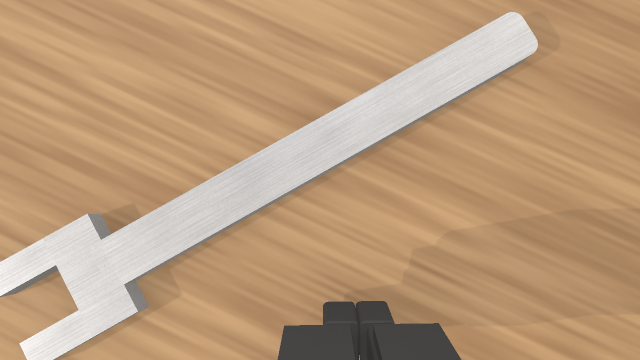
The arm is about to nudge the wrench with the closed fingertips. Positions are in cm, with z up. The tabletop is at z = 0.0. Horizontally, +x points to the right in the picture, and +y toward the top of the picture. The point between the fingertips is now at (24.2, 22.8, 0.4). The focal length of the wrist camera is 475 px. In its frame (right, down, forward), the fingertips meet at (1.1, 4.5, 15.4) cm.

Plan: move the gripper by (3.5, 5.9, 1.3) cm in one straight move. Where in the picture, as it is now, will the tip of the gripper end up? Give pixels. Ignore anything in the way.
(471, 133)

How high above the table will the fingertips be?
1.7 cm

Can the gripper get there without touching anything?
Yes.

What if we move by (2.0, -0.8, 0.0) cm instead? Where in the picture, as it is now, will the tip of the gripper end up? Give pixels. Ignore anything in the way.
(417, 344)

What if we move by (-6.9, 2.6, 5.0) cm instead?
(62, 245)

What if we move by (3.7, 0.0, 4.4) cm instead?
(528, 357)

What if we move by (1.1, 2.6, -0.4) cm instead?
(386, 239)
